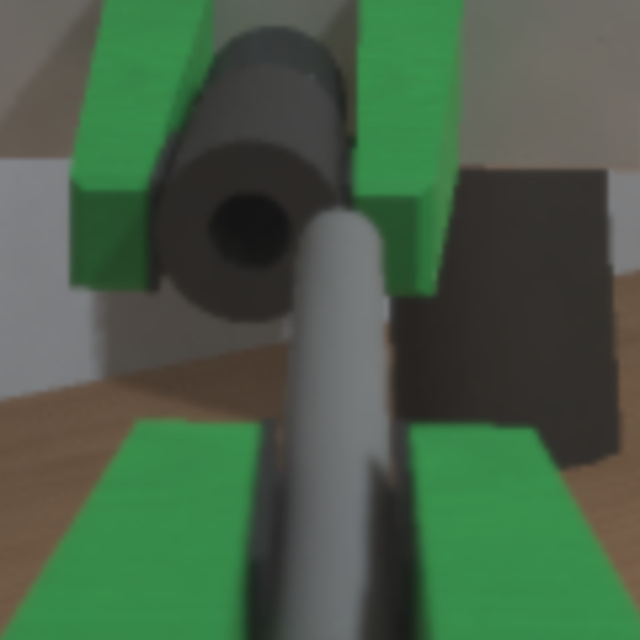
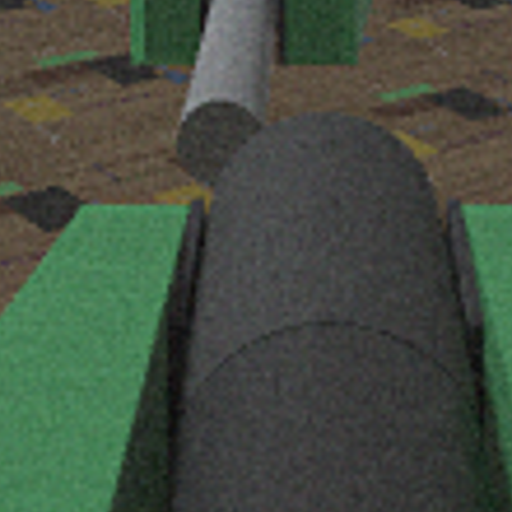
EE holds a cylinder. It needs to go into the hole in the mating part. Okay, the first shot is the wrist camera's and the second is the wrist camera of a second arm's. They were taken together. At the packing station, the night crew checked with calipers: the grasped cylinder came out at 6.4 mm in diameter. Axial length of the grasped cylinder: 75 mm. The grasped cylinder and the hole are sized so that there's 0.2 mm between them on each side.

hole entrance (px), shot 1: [249, 232]
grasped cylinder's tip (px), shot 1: [339, 250]
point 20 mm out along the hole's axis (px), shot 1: [238, 297]
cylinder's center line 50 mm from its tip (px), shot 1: [333, 503]
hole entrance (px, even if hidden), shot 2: [324, 224]
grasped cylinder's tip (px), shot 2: [220, 143]
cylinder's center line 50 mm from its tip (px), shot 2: [243, 11]
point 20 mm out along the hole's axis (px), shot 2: [322, 137]
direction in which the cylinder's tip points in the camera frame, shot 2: [0.01, 0.09, -1.00]
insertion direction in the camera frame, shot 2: [0.01, 0.13, -0.99]
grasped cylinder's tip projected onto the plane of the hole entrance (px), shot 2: [212, 198]
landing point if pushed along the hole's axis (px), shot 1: [340, 212]
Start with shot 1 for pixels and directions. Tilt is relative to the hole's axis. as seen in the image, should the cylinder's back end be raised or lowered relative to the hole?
it should be raised.
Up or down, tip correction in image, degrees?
Down 2°
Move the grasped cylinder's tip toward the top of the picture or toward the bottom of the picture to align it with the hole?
down
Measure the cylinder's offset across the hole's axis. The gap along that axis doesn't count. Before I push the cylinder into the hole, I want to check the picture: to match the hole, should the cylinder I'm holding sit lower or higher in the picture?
lower
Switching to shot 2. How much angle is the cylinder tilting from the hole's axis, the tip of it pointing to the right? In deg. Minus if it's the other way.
0
